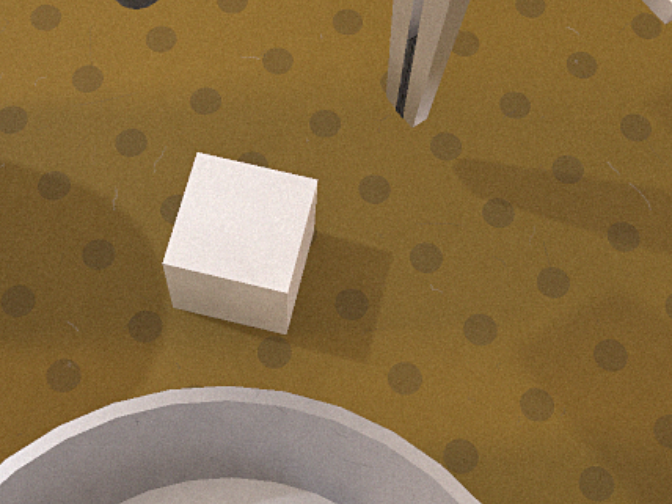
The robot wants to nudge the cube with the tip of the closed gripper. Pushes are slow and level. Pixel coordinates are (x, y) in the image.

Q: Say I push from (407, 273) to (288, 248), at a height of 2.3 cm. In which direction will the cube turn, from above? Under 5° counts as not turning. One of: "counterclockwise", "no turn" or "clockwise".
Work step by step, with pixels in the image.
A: In the image, it goes mostly left.
The center of mass is at (243, 245). Projected to the push's height, it's at (242, 235).
The push's line passes through the center of mass.
Pushing left, through the center of mass, slides it with almost no turn.
Answer: no turn
